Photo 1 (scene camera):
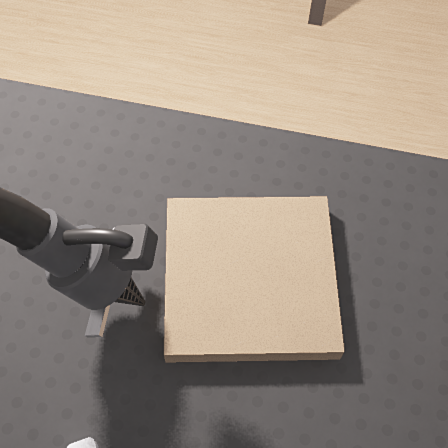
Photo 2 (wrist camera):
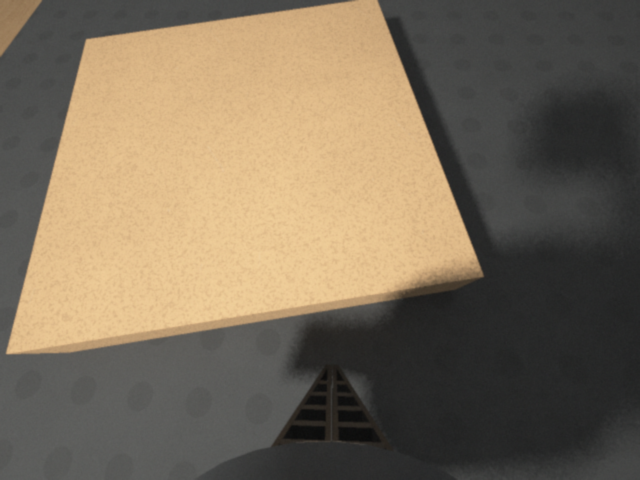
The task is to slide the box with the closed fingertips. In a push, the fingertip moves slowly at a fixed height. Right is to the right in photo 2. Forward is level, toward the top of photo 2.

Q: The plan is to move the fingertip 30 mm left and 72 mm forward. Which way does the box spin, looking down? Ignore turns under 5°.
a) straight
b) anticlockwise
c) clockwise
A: a
